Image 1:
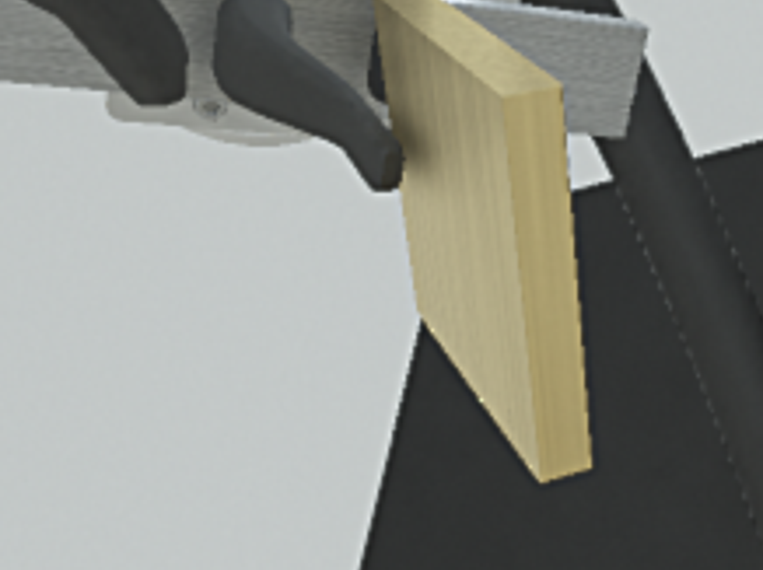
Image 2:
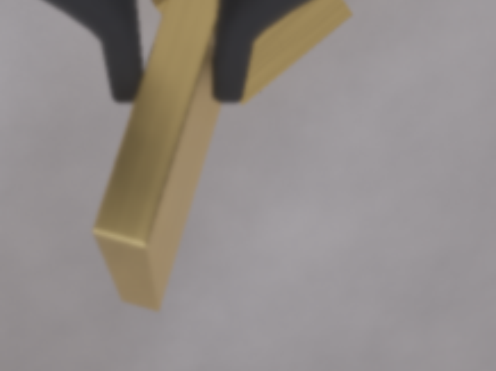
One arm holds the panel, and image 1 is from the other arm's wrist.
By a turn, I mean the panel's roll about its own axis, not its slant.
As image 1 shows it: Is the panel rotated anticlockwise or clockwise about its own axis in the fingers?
Anticlockwise

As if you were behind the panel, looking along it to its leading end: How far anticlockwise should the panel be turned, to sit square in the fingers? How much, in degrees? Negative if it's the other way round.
16

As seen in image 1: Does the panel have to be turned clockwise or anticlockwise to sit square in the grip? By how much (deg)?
Clockwise, 16 deg
